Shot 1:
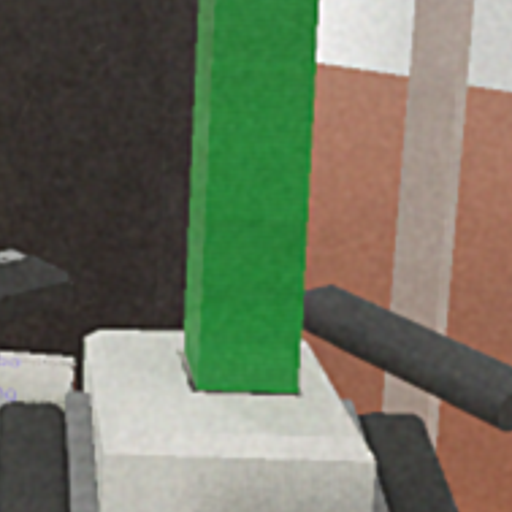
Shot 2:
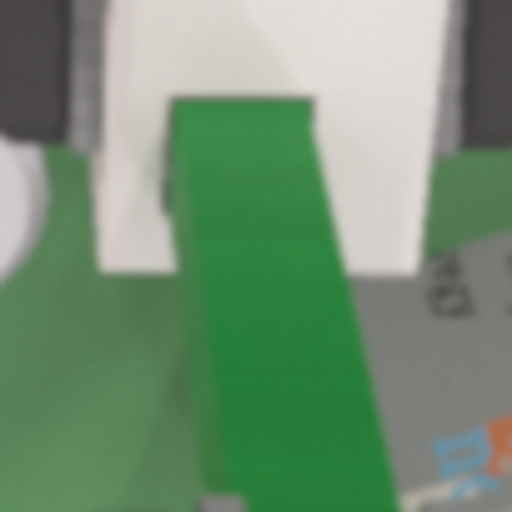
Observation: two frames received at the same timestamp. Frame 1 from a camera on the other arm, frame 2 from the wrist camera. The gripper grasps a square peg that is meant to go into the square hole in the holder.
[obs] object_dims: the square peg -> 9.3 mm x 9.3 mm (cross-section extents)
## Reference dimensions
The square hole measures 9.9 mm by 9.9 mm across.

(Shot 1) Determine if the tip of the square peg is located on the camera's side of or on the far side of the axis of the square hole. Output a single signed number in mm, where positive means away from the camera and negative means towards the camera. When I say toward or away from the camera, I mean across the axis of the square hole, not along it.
-0.2
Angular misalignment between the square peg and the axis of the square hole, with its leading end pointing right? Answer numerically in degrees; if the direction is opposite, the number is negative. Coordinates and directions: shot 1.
0
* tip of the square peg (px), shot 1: x=239, y=370
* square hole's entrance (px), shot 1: x=237, y=371
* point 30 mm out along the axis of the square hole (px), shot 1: x=253, y=61
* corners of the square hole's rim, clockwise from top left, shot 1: x=178, y=349, x=279, y=352, x=301, y=395, x=192, y=391
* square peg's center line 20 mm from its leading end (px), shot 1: x=249, y=165
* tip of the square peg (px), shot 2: x=236, y=156
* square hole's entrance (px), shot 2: x=237, y=158
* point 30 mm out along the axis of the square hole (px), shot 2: x=287, y=445
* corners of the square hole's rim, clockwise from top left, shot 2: x=170, y=97, x=313, y=99, x=303, y=217, x=163, y=215
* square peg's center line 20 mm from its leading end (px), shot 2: x=268, y=337
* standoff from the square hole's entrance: 0.2 mm
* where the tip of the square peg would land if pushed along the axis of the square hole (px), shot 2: x=236, y=155
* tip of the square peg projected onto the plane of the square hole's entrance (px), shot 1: x=238, y=372
